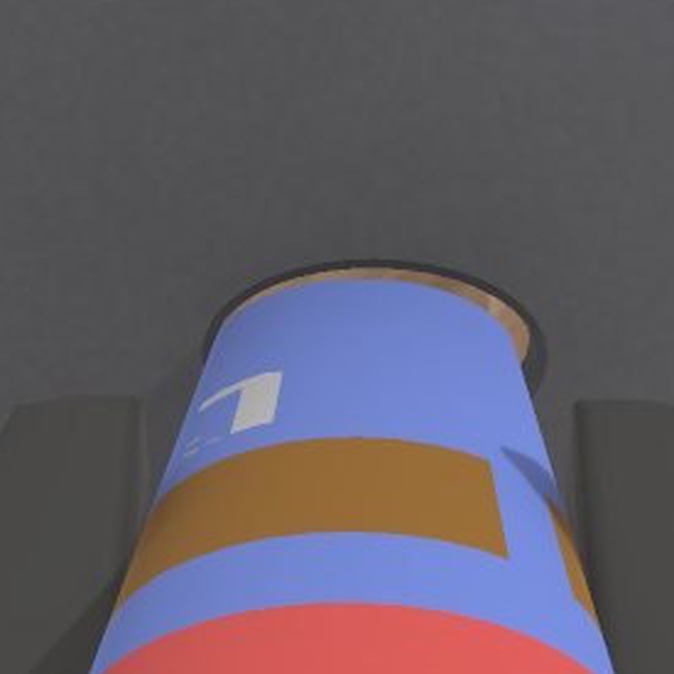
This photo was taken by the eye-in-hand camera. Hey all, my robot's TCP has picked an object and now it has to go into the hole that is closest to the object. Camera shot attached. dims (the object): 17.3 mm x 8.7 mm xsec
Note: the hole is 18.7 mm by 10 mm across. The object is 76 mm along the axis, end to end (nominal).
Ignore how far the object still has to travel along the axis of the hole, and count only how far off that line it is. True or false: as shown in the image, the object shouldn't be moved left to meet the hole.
True

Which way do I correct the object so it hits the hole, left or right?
right

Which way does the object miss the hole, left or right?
left
